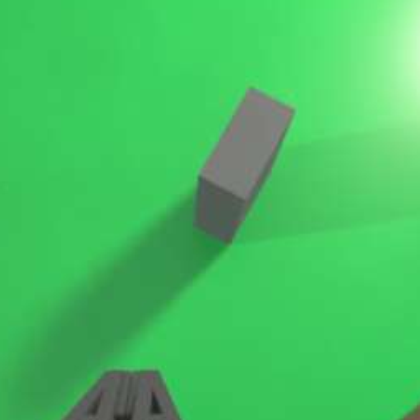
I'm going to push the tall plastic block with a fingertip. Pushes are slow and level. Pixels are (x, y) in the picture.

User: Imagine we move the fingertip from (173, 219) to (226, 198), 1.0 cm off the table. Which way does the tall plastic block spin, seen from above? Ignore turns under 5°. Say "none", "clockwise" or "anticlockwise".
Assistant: anticlockwise
